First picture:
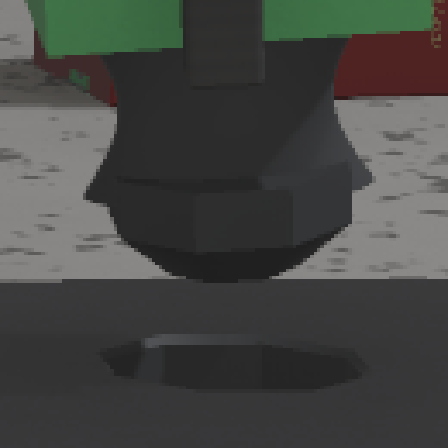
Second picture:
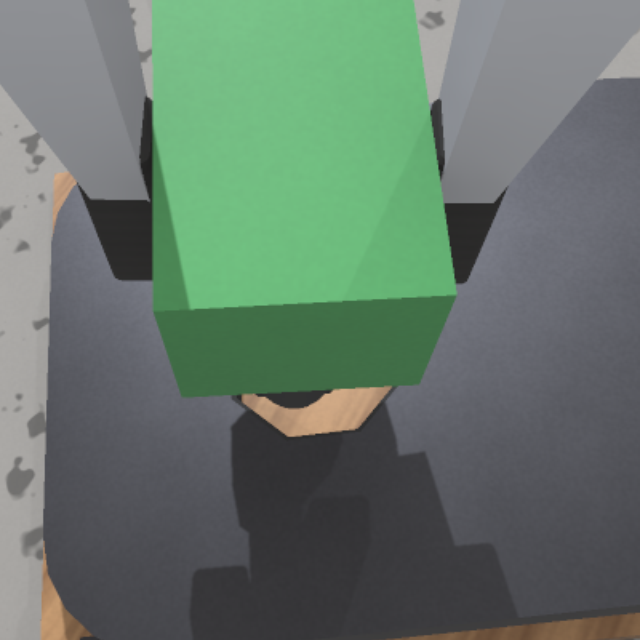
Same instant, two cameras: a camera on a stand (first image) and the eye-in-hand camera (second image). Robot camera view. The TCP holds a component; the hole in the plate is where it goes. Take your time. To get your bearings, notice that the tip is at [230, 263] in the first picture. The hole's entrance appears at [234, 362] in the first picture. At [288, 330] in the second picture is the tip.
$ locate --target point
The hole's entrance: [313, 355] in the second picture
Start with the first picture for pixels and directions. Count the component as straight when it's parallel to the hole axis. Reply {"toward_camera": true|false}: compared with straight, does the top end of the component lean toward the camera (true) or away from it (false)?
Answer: {"toward_camera": true}

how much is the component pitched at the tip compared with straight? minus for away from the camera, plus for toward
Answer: -6°

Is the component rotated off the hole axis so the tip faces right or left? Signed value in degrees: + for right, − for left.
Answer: 3

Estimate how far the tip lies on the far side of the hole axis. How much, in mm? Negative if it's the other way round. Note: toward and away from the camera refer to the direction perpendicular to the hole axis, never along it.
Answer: 3.0

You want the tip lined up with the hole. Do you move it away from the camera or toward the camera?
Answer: toward
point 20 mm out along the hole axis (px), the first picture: [240, 179]
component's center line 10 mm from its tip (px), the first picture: [227, 174]
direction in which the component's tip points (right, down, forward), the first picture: [0.10, 0.96, 0.27]
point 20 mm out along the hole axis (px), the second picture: [304, 294]
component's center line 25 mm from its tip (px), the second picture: [289, 249]
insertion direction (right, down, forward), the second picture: [0.11, 0.43, 0.89]
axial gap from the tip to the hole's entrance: 10.2 mm
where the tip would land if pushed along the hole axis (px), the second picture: [294, 359]
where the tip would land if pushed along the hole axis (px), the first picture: [227, 356]

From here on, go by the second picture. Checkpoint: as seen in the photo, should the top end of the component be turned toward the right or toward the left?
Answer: left

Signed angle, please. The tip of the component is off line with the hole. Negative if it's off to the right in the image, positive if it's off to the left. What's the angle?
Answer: 5°
